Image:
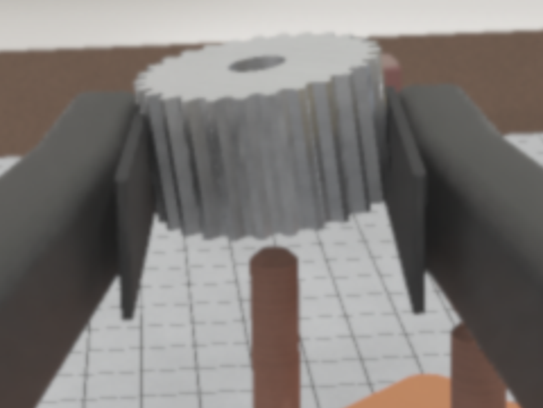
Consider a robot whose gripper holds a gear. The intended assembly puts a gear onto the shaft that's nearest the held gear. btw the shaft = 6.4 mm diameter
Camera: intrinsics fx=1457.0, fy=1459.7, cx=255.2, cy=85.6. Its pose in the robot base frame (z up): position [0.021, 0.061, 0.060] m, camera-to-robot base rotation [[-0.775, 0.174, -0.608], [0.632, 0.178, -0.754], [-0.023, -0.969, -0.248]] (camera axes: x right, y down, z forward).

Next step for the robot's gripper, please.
Tilt the gear's upper end 7° to the right, pivoting on its lower end. Move the gear 0.0005 m away from the viewer. Then push it straight on.
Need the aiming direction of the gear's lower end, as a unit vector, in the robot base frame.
[-0.10, 0.07, -0.99]
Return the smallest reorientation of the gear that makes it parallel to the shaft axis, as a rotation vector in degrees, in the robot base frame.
[-4, -6, 0]
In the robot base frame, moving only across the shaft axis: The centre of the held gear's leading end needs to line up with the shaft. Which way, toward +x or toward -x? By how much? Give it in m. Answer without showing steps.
0.0000 m
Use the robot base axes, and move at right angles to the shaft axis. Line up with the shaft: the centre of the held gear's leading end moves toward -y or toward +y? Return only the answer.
-y
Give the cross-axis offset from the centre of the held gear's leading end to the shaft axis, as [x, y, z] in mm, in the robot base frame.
[0.0, -0.7, 0.0]
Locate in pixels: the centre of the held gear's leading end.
(276, 195)
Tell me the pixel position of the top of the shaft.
(273, 251)
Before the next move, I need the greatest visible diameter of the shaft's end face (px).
32 px
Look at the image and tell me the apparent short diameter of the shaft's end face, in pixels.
11 px
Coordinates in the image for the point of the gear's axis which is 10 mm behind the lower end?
(265, 120)
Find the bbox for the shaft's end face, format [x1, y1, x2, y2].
[257, 245, 289, 257]
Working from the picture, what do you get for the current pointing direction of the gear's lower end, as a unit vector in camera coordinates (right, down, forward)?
[0.14, 0.96, 0.25]
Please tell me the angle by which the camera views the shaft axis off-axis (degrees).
69°
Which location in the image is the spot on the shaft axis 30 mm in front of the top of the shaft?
(269, 22)
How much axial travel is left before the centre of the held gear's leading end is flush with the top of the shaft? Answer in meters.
0.0078 m
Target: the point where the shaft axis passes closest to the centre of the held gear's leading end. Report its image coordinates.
(272, 193)
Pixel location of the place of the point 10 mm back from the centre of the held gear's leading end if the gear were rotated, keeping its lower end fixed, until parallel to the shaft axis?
(274, 119)
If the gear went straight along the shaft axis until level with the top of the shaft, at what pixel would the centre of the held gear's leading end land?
(277, 253)
